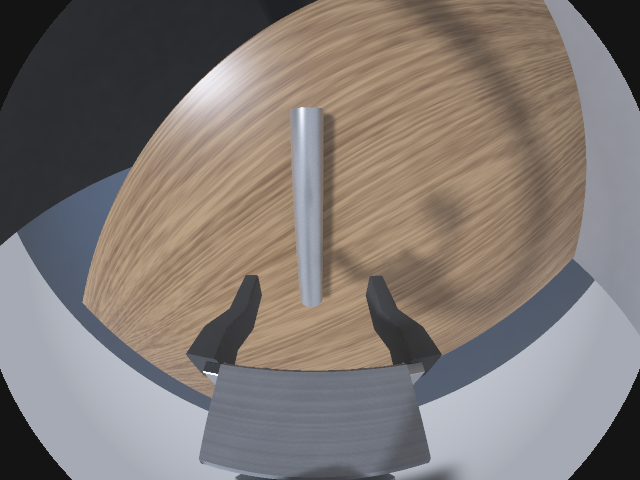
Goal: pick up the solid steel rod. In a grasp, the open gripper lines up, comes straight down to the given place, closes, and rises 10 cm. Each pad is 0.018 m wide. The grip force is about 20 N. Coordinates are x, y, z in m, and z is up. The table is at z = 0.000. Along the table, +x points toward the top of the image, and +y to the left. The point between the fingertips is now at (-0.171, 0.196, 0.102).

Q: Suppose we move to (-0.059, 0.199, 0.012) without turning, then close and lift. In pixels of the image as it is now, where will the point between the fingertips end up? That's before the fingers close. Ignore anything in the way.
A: (309, 106)

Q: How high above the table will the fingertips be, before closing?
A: 0.012 m

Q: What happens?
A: It swings in the fingers, since they grip too far from its center of mass.

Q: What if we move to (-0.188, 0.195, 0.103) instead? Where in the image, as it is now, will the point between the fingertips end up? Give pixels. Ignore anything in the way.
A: (316, 307)

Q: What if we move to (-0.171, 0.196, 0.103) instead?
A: (313, 288)
